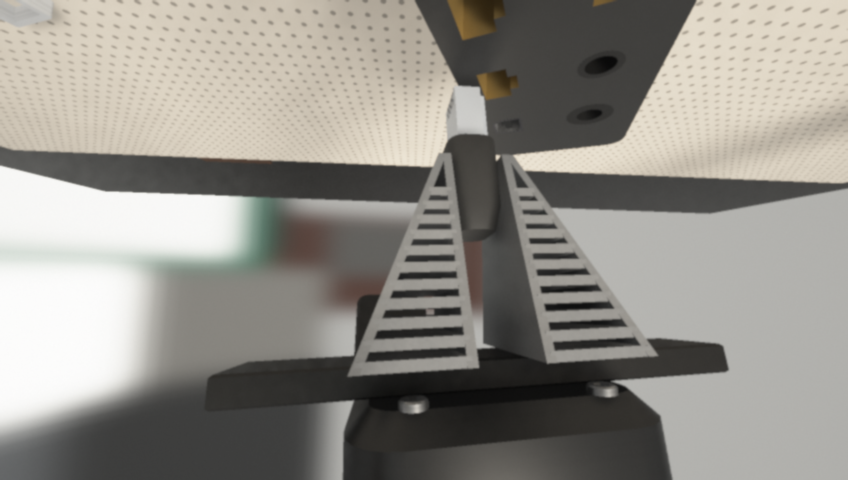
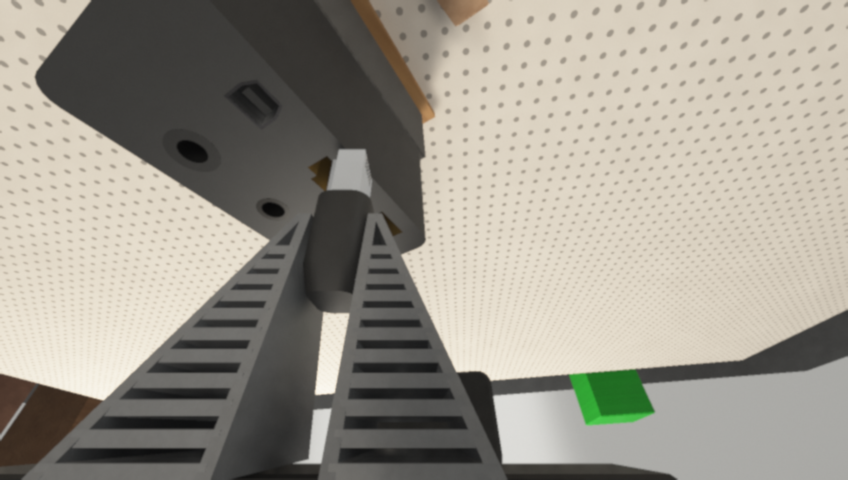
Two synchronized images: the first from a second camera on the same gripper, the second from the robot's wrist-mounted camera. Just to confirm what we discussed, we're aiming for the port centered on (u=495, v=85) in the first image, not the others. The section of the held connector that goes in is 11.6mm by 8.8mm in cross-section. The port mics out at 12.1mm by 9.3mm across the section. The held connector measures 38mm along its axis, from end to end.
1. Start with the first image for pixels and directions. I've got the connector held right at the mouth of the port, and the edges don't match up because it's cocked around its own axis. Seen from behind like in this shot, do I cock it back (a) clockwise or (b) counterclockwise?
b
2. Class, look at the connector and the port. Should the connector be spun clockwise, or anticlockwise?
anticlockwise
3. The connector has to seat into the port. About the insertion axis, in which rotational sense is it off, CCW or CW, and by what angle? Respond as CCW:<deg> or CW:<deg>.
CW:30
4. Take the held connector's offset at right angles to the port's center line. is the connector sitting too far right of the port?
no
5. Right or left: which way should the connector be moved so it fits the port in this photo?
right
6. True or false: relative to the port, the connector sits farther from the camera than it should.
True
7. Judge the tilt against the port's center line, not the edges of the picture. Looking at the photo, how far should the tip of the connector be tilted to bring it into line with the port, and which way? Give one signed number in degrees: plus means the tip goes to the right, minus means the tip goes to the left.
5°
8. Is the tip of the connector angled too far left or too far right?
Too far left
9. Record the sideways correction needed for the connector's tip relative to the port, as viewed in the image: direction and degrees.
Right, 5°
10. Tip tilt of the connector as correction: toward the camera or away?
As correction, the tip should be tilted 7° toward the camera.
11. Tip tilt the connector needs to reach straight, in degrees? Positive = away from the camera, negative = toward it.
-7°
